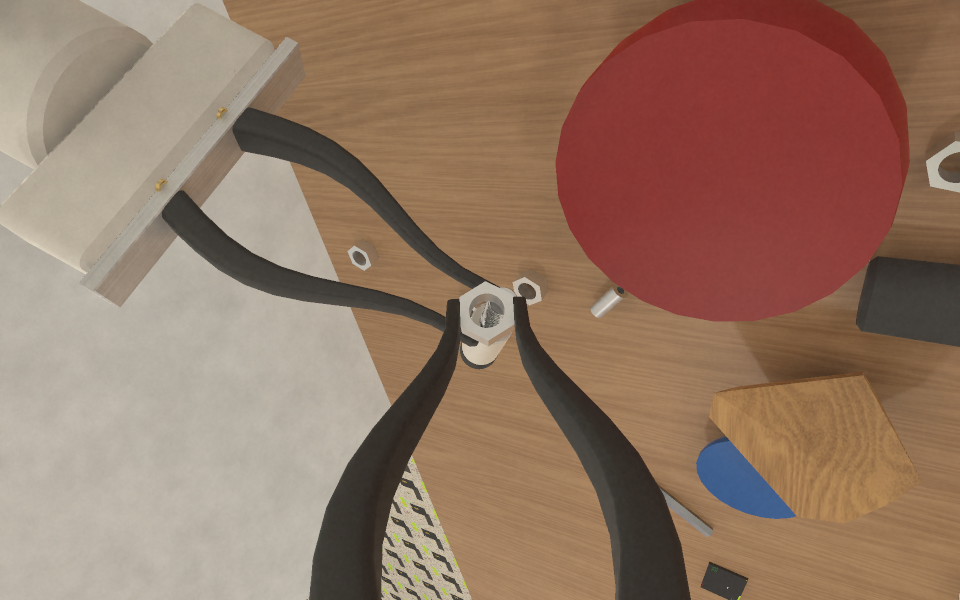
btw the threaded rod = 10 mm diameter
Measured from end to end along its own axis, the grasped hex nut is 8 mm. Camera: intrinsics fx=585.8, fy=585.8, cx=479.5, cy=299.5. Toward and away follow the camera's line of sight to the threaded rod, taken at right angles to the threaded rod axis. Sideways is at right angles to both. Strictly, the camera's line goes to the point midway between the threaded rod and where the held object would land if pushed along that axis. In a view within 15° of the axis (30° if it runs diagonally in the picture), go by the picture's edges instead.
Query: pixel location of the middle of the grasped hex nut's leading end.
(487, 317)

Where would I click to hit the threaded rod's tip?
(503, 300)

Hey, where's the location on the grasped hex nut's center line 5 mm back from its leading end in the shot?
(486, 313)

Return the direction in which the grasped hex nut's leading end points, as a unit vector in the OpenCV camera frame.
[0.02, 0.28, 0.96]

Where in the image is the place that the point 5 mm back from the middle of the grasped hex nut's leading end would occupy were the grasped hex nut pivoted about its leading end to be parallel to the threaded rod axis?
(489, 313)

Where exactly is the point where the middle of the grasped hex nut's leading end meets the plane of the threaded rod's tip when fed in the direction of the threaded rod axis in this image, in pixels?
(486, 318)

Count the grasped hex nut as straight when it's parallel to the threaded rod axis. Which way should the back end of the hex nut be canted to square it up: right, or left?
It should be canted right.

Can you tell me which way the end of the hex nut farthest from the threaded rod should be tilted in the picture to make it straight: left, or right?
Right

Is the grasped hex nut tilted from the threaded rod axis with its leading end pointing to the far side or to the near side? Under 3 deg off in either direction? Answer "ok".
far side

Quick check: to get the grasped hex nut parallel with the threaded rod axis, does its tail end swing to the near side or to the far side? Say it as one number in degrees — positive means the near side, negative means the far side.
-5

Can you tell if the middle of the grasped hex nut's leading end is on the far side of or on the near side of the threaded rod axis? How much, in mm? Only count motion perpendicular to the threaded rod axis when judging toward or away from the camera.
near side, 8 mm

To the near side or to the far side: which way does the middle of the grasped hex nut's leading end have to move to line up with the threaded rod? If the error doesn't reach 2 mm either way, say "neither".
far side

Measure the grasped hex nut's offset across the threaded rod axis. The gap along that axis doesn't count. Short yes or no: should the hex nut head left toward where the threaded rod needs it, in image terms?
No

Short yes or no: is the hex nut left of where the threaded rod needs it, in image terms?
Yes

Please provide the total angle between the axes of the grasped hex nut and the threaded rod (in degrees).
8 deg

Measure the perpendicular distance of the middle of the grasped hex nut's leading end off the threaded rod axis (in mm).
8 mm
